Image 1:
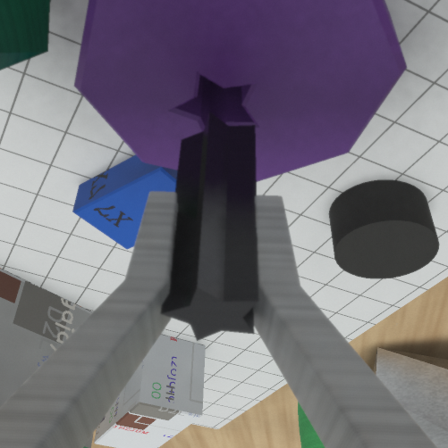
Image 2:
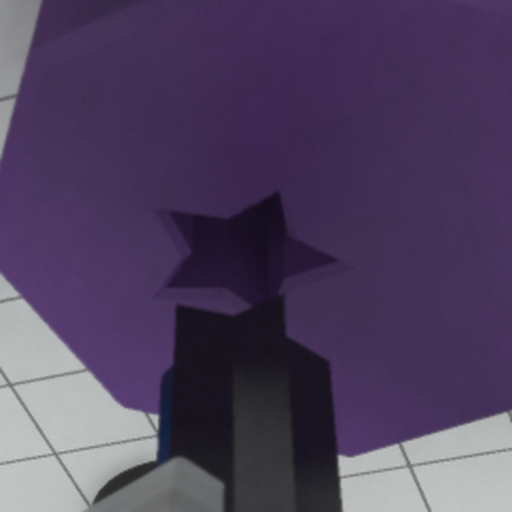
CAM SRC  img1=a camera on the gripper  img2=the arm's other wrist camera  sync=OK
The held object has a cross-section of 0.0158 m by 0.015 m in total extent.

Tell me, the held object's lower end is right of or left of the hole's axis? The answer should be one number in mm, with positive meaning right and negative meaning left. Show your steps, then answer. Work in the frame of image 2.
Tip at (240, 350), hole at (243, 261)
Gap along the axis ≈ 8.9 mm
Pushed straight in, it lands at (242, 272)
Its miss has a component of 1.5 px left
Scale that way ≈ 10.29 px/mm
Offset = 1.5 / 10.29 = 0.1 mm
Final answer: -0.1
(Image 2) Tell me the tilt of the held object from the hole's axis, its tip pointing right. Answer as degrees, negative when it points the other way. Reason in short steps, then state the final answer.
Tip at (240, 350)
10 mm back along its center line: (241, 449)
If it were straight, that would be at (238, 451)
The difference has a component of 3.0 px right
At about 11.88 px/mm, that's 3.0 / 11.88 = 0.3 mm
Its rear end leans asin(0.3 / 10) = 2° that way, so its tip points left
Final answer: -2
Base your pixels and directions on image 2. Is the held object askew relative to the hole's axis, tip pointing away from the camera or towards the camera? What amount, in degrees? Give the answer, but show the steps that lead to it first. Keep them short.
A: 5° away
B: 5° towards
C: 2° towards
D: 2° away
If it were straight, the held object would be seen about 52° from end-on
It's seen about 50° from end-on
Its rear end leans 52 - 50 = 2° towards the camera, so its tip points away from the camera
Final answer: D
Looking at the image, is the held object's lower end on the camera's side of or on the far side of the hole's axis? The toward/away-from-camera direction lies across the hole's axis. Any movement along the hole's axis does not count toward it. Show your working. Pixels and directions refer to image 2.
Image 2: tip at (240, 350), hole at (243, 261)
Image 1: tip at (221, 141), hole at (217, 108)
Let g be the gap along the axis, d the offset away from image 2's camera, and s the offset to the right in image 2
s ≈ -0.1 mm
In image 2 it looks 7.7 mm out along the axis: 0.75 g + 0.66 d = 7.7
In image 1 it looks 1.0 mm across the axis (right is positive): 0.71 d + 0.71 s = 1.0
Solving: g = 8.9 mm, d = 1.5 mm
Final answer: Far side
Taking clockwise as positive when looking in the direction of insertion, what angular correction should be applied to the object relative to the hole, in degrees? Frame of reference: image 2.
-7°
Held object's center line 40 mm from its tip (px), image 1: (213, 313)
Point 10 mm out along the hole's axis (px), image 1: (216, 141)
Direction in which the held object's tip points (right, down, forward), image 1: [0.03, -0.68, 0.73]
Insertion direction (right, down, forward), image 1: [0.02, -0.71, 0.70]
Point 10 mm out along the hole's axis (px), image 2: (242, 349)
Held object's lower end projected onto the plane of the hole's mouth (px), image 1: (222, 112)
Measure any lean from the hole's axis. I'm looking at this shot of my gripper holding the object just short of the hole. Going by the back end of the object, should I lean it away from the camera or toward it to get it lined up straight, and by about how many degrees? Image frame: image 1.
Away from the camera, 3°
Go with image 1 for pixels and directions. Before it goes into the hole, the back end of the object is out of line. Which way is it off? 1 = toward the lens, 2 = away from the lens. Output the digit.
1
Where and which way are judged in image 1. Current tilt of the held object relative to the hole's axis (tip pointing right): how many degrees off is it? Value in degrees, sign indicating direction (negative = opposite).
1
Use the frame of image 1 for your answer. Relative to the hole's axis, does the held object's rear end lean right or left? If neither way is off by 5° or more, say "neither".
neither
